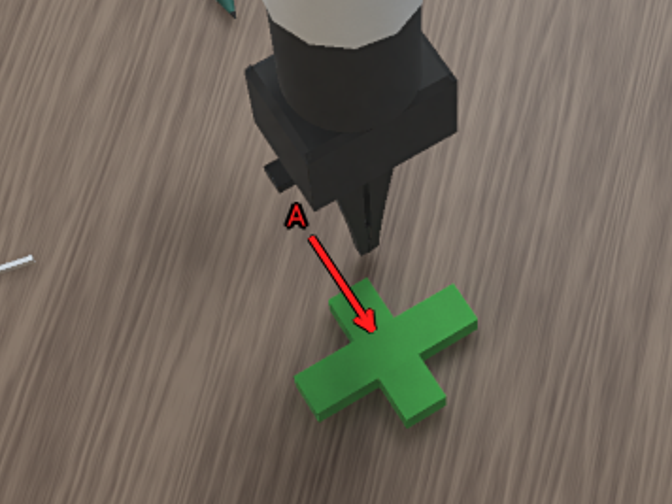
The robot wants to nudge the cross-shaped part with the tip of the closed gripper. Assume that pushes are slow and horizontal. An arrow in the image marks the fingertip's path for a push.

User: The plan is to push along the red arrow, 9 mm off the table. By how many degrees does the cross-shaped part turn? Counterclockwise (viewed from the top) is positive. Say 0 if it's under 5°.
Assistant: 0
